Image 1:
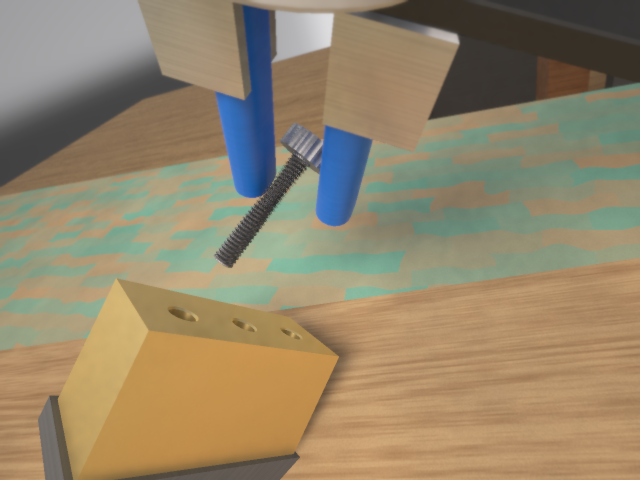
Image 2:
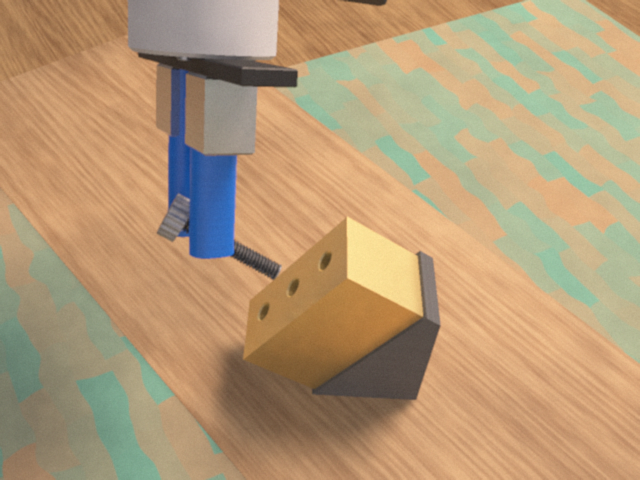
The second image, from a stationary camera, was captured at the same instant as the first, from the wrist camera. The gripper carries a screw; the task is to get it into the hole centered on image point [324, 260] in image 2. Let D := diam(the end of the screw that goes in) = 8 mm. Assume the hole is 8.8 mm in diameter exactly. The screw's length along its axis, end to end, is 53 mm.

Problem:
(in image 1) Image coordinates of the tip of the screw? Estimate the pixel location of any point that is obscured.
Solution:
(222, 261)

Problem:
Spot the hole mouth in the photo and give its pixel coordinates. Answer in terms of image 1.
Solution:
(183, 313)

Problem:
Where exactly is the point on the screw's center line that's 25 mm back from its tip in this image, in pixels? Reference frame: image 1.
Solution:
(265, 205)

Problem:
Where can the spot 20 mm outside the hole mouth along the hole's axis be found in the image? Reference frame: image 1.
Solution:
(210, 255)

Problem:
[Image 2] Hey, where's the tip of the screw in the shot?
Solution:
(277, 272)

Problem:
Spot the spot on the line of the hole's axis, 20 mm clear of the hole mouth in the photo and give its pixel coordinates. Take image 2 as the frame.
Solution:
(288, 241)

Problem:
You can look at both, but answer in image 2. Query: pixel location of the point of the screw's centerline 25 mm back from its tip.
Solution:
(226, 245)

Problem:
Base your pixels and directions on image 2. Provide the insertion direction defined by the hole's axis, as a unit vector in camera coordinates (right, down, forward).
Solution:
[0.79, 0.42, 0.44]

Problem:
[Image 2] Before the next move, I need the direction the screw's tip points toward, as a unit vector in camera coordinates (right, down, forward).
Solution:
[0.85, 0.48, 0.23]

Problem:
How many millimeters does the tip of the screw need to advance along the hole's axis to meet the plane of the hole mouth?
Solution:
17 mm

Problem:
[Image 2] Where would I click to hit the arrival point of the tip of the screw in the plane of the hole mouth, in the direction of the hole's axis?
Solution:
(309, 288)

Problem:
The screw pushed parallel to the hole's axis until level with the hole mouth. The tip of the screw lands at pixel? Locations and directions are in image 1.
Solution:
(200, 307)

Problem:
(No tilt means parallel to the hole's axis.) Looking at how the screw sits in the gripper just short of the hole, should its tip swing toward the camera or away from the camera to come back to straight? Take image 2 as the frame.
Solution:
Its tip should swing 12° away from the camera.

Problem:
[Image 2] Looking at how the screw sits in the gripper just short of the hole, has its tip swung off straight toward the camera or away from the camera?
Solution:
Its tip has swung 12° toward the camera.

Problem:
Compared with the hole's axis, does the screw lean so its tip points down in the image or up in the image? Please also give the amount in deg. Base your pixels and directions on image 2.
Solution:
2 degrees down

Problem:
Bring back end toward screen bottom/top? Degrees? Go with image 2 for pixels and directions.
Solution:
Toward screen bottom, 2°

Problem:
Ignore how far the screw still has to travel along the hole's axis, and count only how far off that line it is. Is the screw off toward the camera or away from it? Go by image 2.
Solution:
away
